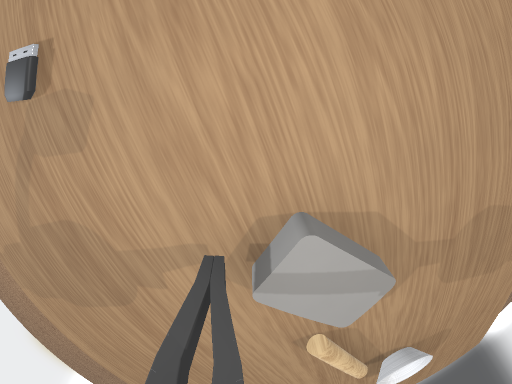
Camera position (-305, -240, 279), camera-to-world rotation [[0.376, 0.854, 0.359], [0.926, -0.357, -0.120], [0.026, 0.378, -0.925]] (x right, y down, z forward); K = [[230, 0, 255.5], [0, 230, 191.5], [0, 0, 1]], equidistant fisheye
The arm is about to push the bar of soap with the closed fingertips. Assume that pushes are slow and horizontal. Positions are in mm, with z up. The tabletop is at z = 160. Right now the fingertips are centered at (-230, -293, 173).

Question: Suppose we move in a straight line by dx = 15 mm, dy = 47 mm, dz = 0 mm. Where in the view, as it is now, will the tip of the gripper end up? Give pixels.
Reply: (297, 258)

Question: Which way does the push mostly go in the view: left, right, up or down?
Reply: right

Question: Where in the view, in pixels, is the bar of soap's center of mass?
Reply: (326, 278)

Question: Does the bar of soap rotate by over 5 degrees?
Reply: Yes
